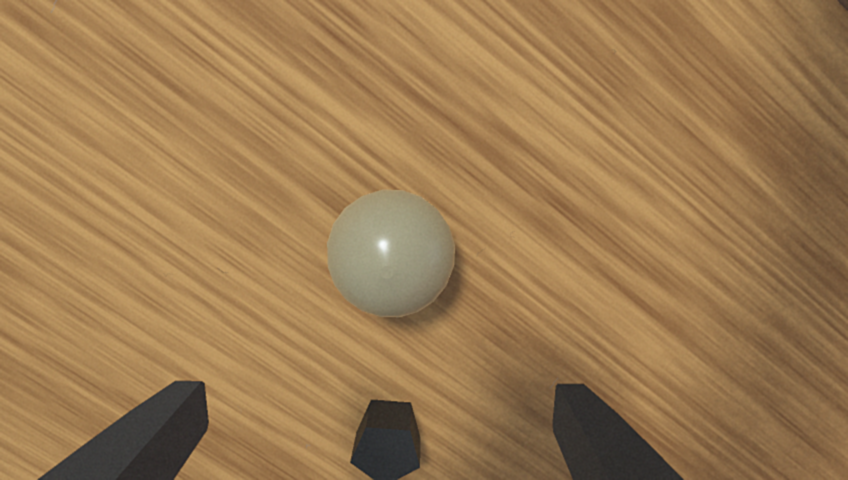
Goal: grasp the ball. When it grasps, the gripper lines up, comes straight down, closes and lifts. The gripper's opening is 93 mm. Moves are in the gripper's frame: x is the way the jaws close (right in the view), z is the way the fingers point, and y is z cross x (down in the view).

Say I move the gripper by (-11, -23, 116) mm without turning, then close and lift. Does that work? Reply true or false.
true

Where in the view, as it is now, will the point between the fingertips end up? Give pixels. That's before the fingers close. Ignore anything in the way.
(377, 227)

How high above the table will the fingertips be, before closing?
31 mm
